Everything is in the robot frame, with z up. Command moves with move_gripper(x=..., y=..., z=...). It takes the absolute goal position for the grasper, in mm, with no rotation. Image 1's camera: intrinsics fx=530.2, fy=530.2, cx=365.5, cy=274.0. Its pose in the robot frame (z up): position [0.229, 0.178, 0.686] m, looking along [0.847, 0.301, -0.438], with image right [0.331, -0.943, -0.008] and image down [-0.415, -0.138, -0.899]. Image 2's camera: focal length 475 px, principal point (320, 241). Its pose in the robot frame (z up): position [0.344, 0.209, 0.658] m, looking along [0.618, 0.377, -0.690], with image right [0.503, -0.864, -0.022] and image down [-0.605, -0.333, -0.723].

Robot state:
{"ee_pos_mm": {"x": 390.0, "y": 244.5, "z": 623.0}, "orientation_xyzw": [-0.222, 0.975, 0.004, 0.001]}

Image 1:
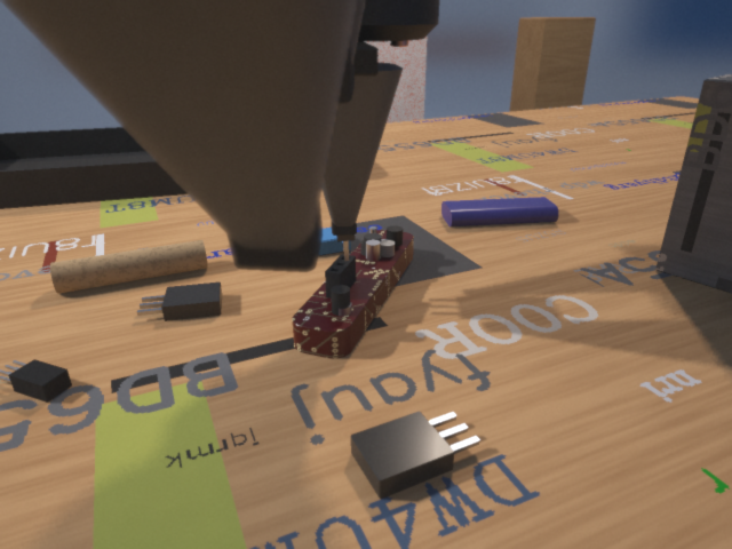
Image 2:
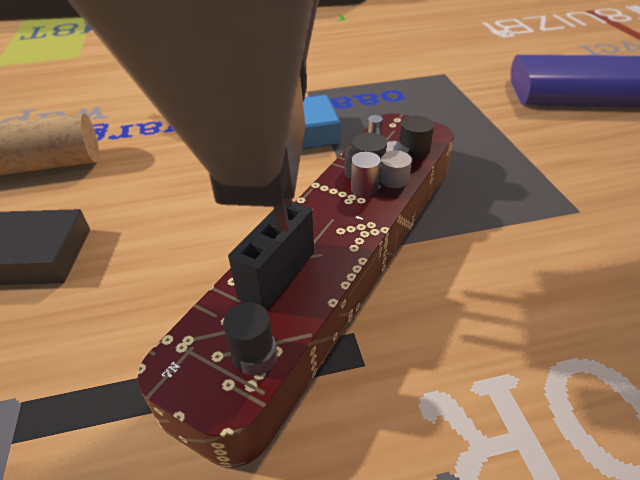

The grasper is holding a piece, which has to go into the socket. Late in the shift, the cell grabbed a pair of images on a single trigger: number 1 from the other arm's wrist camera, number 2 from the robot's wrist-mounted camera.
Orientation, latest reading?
[-0.222, 0.975, 0.004, 0.001]

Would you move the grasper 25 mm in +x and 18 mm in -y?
move_gripper(x=415.0, y=226.5, z=623.0)

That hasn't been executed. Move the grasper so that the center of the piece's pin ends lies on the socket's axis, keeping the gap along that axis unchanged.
move_gripper(x=385.6, y=244.7, z=623.0)
